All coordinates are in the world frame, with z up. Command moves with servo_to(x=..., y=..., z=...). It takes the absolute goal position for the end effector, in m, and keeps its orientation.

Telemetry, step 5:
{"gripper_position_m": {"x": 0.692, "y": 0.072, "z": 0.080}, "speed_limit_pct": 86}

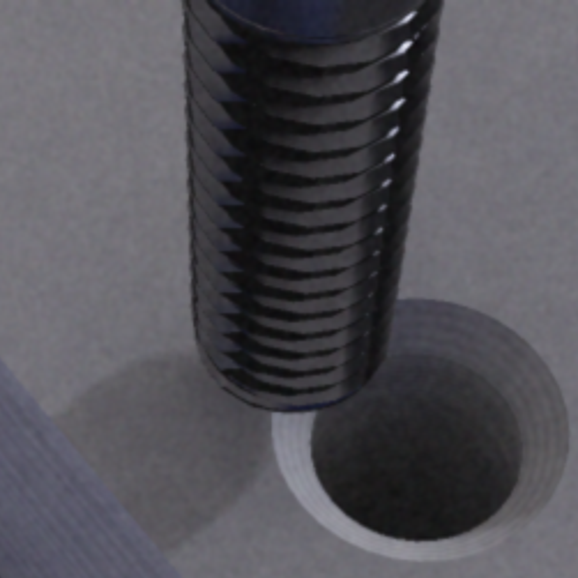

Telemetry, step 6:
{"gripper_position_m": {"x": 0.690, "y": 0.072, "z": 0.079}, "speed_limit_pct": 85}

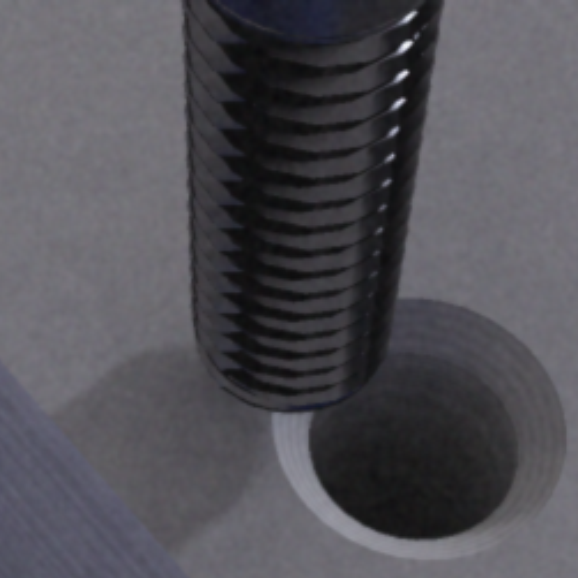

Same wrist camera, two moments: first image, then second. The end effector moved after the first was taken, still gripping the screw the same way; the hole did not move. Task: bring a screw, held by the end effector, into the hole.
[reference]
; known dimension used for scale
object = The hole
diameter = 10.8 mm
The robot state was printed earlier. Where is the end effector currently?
{"x": 0.690, "y": 0.072, "z": 0.079}

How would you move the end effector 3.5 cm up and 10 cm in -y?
servo_to(x=0.690, y=-0.028, z=0.114)

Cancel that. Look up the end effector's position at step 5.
{"x": 0.692, "y": 0.072, "z": 0.080}
